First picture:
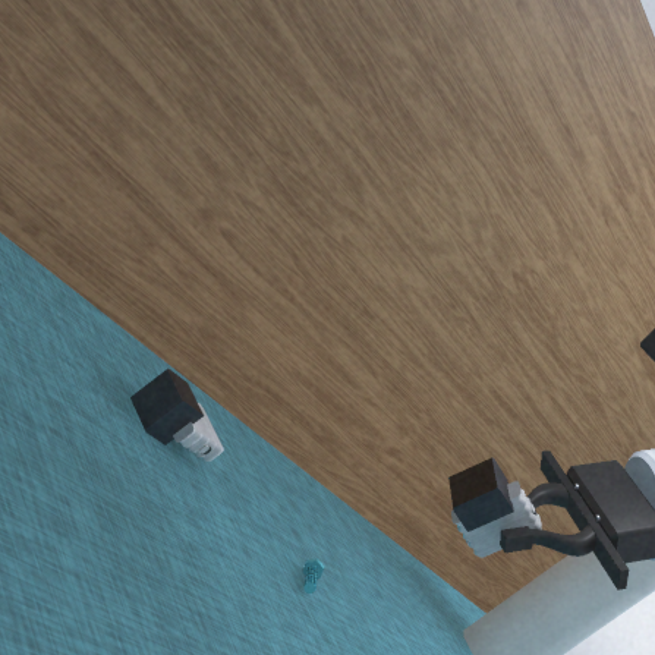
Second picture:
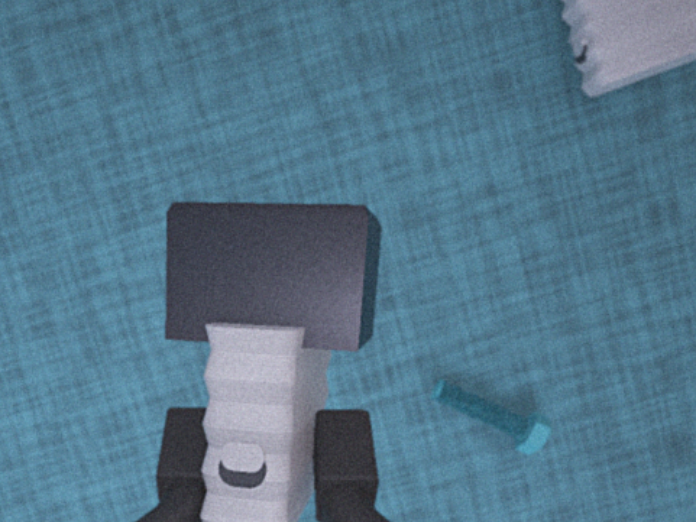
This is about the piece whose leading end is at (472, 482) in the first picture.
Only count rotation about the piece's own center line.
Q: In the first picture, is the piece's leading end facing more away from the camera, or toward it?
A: Toward
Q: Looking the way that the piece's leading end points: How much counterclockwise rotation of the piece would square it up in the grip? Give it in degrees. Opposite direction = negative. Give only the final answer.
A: -12
